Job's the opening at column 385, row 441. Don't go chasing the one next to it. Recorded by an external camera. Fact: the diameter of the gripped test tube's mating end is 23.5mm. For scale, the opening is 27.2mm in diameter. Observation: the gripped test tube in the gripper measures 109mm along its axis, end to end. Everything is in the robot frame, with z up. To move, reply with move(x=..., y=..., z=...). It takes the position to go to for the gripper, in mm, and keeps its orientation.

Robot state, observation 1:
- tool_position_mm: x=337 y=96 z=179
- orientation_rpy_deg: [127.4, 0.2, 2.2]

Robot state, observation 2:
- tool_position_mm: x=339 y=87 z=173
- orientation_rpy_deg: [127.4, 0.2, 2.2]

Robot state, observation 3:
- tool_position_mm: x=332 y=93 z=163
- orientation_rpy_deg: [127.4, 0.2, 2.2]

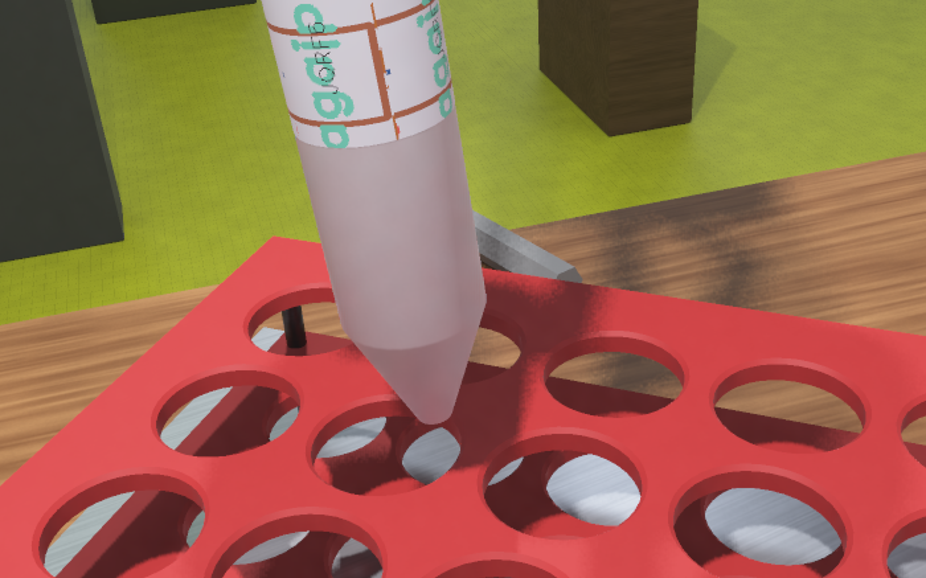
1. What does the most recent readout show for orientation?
[127.4, 0.2, 2.2]
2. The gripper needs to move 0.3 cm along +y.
move(x=332, y=96, z=163)
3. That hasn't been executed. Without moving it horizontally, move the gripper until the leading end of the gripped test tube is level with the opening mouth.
move(x=332, y=93, z=151)
